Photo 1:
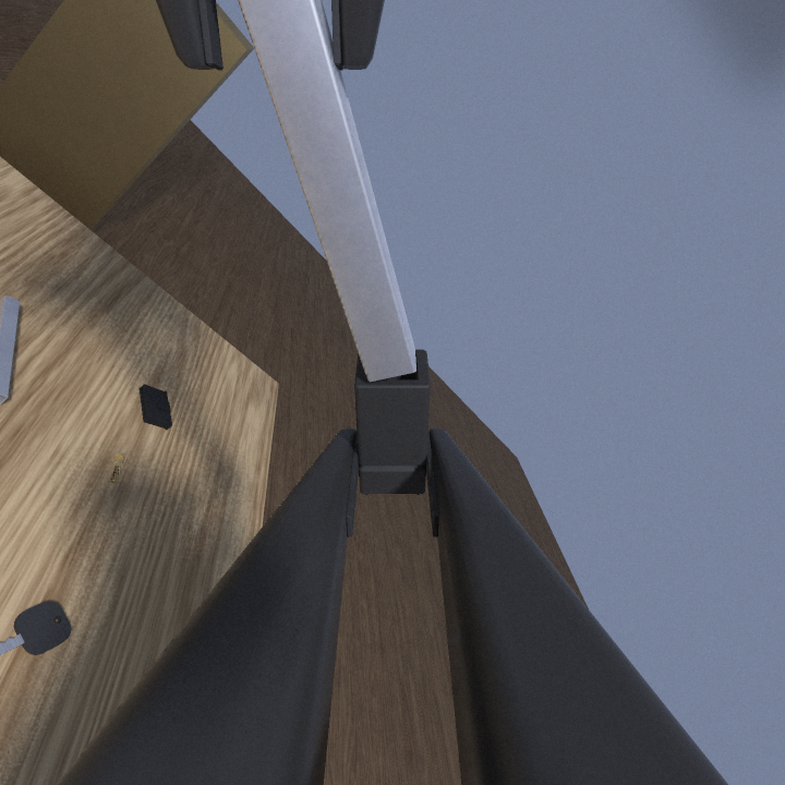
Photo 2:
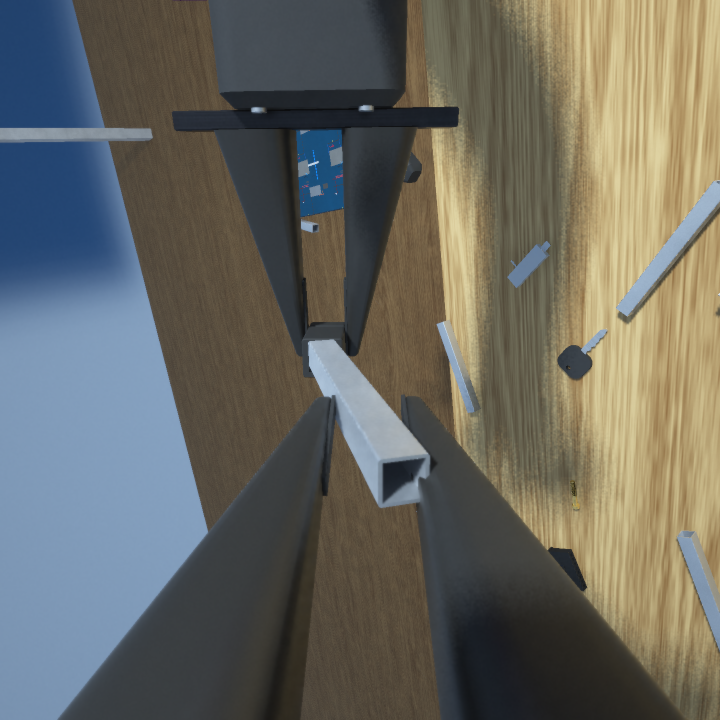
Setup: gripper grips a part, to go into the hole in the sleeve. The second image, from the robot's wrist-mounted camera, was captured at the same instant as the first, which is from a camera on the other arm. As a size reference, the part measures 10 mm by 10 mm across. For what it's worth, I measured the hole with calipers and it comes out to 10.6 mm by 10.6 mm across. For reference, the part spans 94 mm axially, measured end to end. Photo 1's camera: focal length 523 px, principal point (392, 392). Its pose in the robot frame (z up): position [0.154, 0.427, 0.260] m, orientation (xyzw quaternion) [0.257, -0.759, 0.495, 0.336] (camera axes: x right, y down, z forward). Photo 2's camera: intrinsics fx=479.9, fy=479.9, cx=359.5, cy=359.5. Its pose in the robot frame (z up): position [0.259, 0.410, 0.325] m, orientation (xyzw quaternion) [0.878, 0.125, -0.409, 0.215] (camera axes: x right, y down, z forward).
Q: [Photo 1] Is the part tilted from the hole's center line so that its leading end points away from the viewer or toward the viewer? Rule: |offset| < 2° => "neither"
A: neither
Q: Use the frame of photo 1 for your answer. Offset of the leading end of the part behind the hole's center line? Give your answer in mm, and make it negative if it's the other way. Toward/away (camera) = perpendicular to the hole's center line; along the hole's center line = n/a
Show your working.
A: Photo 1: leading end at (392, 363), hole at (392, 366)
Photo 2: leading end at (322, 353), hole at (322, 358)
Let g be the gap along the axis, d the offset away from photo 1's camera, and s the offset to the right in photo 1
s ≈ -0.1 mm
In photo 1 it looks 0.5 mm out along the axis: 0.85 g + 0.52 d = 0.5
In photo 2 it looks -1.8 mm out along the axis: 0.3 g + 0.91 d + 0.31 s = -1.8
Solving: g = 2.2 mm, d = -2.7 mm
Answer: -2.7
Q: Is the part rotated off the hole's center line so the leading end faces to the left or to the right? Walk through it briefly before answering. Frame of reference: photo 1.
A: Leading end at (392, 363)
50 mm back along its center line: (309, 92)
If it were straight, that would be at (391, 80)
The difference has a component of 82.3 px to the left
At about 6.61 px/mm, that's 82.3 / 6.61 = 12.5 mm
Its back end leans asin(12.5 / 50) = 14° that way, so its leading end points to the right
Answer: Right
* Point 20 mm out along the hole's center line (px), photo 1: (392, 276)
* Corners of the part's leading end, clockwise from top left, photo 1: (369, 356), (414, 346), (416, 371), (367, 382)
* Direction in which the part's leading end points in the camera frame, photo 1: [0.25, 0.79, 0.56]
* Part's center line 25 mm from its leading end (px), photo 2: (334, 372)
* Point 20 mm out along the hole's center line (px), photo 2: (317, 375)
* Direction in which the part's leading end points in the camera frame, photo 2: [-0.24, -0.26, 0.94]
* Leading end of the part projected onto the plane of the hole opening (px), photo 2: (322, 351)
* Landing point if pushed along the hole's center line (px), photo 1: (392, 373)
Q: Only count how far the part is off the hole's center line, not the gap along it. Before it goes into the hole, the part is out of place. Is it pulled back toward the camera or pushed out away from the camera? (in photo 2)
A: Pulled back
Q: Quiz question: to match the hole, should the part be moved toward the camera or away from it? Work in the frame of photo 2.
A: Away from it
